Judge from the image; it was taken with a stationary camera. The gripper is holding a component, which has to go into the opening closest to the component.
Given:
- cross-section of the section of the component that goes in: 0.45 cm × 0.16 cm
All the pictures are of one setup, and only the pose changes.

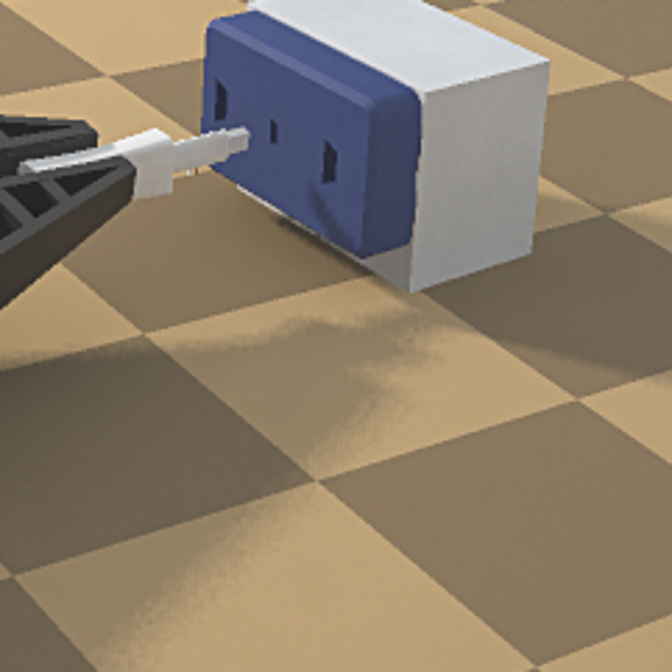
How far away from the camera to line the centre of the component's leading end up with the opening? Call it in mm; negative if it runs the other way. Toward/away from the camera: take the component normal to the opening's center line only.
0
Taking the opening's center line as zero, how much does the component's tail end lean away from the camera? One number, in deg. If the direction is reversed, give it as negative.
0
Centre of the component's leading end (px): (246, 139)
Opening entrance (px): (273, 133)
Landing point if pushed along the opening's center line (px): (274, 132)

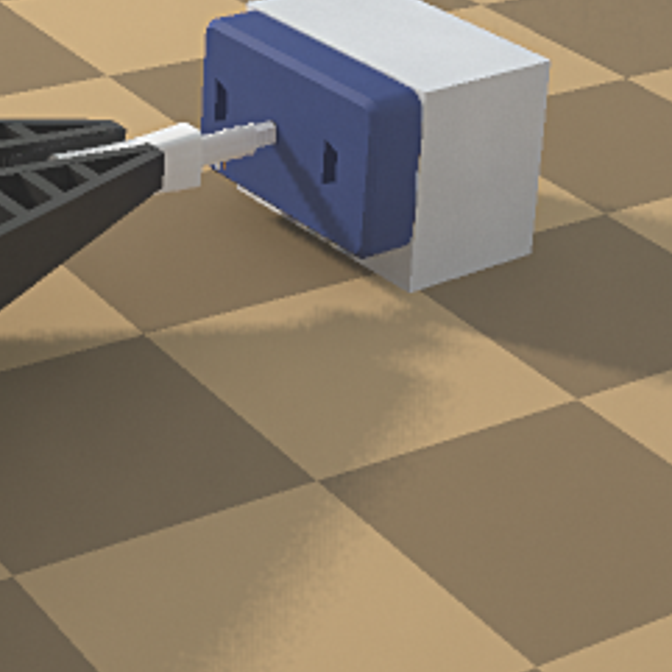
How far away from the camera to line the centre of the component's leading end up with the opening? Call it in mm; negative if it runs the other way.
0
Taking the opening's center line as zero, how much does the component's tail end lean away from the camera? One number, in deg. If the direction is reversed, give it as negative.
0
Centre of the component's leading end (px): (273, 133)
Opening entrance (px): (273, 133)
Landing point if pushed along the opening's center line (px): (273, 133)

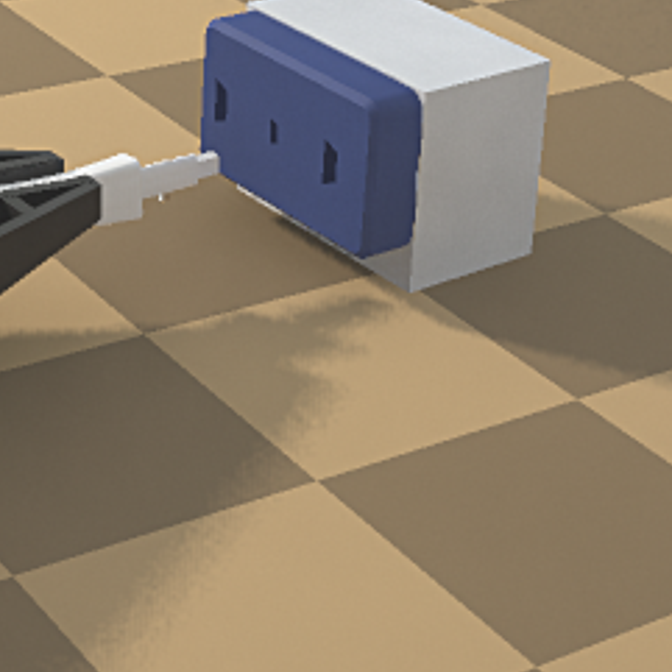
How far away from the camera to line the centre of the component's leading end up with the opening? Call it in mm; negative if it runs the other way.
-4
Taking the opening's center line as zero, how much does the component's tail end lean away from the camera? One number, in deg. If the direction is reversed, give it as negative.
0
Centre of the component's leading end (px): (216, 163)
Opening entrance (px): (273, 133)
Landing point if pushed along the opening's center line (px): (266, 150)

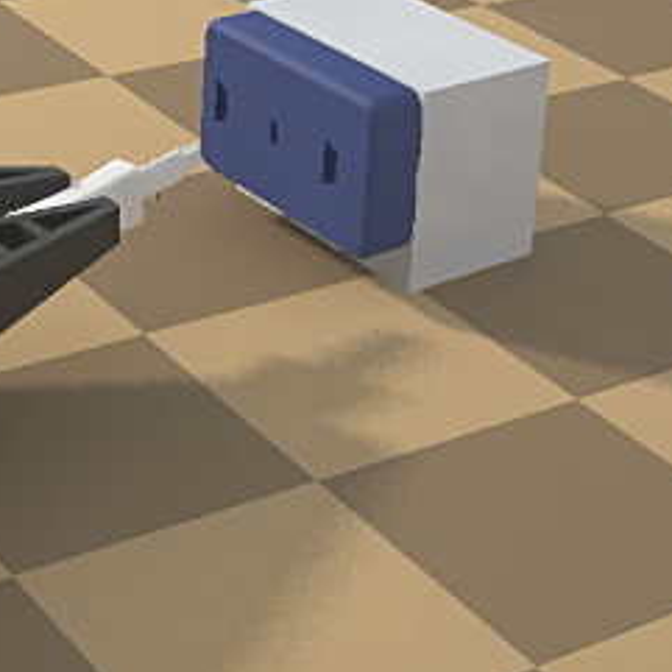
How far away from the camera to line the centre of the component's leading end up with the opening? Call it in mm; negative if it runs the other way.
3
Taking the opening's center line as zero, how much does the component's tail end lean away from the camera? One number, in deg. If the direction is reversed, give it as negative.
-11
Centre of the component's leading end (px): (197, 155)
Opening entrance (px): (273, 133)
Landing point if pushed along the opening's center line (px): (282, 133)

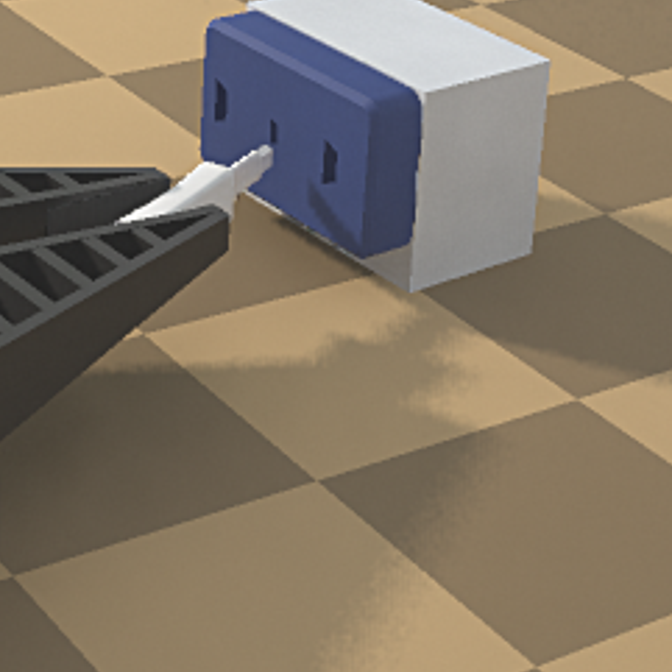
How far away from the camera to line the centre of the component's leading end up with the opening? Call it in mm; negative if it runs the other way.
2
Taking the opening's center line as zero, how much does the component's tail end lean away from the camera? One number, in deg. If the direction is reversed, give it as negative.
-20
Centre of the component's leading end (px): (268, 156)
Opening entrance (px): (273, 133)
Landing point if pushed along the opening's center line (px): (286, 151)

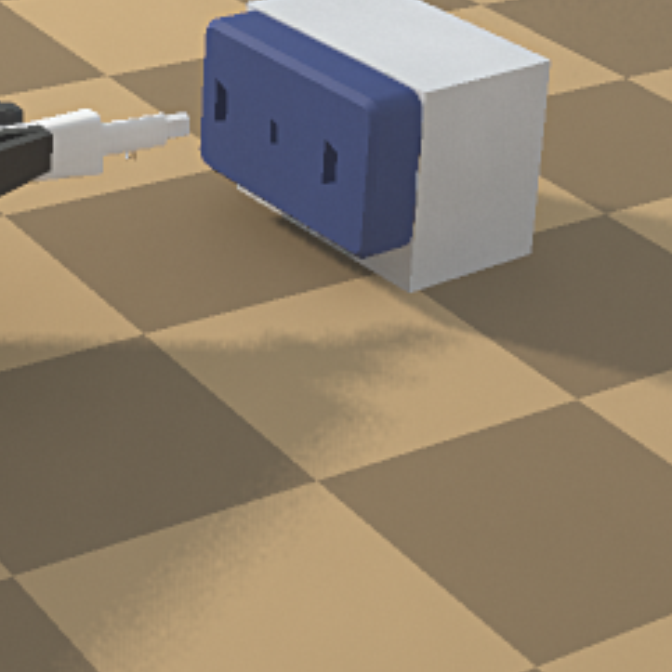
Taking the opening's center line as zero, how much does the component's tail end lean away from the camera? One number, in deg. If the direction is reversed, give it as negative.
7
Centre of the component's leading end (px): (187, 125)
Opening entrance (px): (273, 133)
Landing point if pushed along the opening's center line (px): (267, 105)
